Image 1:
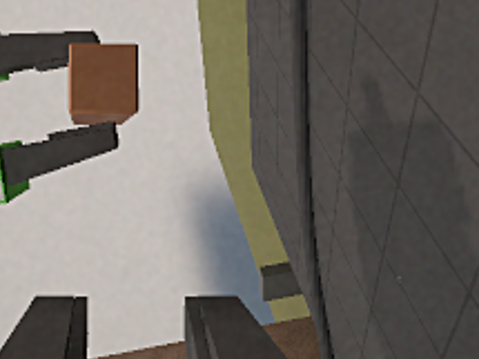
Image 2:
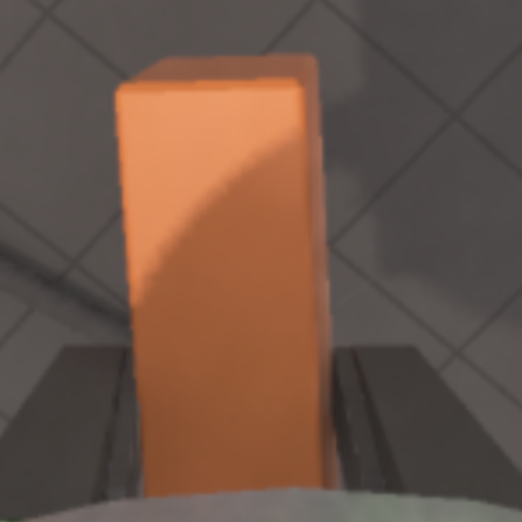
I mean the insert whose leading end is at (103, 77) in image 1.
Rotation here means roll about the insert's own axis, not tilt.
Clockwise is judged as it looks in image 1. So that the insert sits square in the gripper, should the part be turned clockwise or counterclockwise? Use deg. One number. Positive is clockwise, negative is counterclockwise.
-11

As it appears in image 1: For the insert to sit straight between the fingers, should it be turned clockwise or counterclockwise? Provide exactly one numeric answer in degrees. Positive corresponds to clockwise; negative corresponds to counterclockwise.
-11

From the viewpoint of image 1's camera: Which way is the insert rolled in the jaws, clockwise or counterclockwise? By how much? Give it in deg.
11 deg clockwise
